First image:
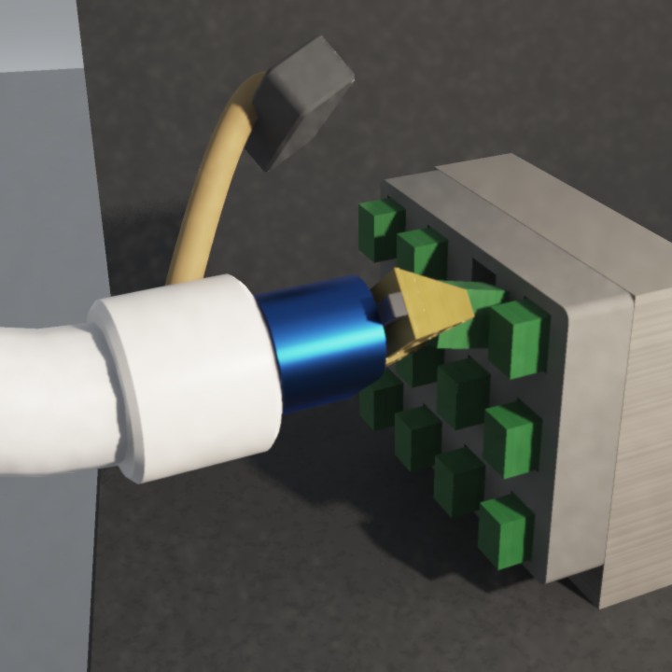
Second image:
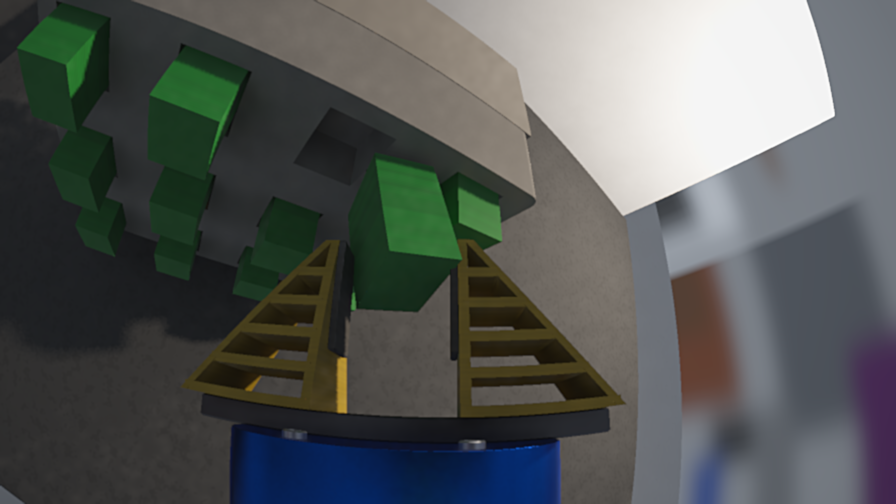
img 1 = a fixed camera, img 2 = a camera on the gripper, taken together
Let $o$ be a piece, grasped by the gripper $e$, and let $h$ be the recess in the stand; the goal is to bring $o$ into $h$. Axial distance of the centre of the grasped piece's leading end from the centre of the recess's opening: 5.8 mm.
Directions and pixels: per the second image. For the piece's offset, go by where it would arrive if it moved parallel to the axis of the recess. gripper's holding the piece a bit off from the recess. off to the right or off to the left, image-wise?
to the right
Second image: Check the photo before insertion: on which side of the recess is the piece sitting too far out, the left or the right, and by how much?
The right, 16 mm
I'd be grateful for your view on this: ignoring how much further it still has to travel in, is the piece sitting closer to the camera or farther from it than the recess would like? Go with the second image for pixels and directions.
farther
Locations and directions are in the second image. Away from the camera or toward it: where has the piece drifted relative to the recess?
Away from it
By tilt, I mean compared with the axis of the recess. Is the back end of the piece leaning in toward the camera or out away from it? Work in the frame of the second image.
toward
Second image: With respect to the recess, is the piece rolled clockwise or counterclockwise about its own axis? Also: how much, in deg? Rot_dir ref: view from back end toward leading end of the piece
11 degrees counterclockwise
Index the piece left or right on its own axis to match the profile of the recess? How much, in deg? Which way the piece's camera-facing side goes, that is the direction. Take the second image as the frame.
11 degrees right
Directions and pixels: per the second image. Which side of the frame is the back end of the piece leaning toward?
Right
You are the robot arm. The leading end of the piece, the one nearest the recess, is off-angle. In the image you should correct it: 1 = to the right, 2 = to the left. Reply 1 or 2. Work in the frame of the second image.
1
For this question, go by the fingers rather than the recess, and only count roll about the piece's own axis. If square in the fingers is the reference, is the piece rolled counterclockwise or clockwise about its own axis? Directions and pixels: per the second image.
Clockwise
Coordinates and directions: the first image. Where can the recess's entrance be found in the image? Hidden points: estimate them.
(482, 294)
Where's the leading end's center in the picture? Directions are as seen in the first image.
(492, 315)
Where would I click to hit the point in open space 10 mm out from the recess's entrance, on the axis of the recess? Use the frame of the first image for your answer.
(463, 298)
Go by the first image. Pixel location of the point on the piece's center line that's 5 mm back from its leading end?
(483, 315)
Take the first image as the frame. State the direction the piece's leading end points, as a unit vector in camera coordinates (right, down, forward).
[0.86, 0.01, 0.52]
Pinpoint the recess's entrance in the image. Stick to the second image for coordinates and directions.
(341, 151)
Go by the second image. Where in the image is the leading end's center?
(388, 191)
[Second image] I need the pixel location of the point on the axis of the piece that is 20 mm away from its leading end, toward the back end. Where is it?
(397, 243)
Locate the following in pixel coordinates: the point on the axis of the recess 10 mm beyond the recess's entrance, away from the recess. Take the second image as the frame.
(335, 178)
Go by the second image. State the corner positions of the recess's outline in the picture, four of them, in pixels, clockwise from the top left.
(330, 106), (396, 139), (350, 186), (292, 163)
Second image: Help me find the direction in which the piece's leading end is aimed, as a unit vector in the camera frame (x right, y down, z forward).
[-0.23, -0.79, 0.57]
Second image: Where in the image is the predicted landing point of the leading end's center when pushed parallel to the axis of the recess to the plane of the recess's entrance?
(390, 176)
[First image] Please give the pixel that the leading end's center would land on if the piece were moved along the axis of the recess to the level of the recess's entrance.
(503, 312)
